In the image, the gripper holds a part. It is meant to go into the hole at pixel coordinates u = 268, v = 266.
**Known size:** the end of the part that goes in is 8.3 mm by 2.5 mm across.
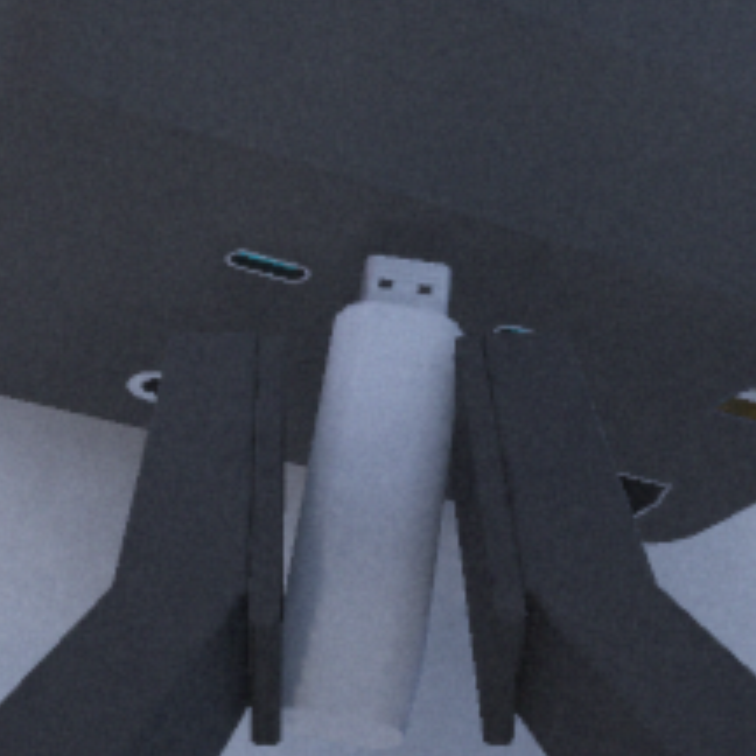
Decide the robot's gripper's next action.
Tilt the part's rear end 7.2° right and 3.1° away from the camera, pivoting on its tip. Turn it 25.2° clockwise, as seen from its rear end. Move the part 14.1 mm left and 16.7 mm away from the camera. Then slide it straight in.
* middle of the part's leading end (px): (408, 265)
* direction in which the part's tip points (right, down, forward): [0.17, -0.79, 0.59]
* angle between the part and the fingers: 23.4°
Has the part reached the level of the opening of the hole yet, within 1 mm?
no
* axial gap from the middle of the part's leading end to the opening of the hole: 9.5 mm
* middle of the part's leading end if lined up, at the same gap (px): (263, 344)
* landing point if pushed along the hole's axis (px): (409, 182)
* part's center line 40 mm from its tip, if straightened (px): (407, 692)
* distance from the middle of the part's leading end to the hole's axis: 21.9 mm
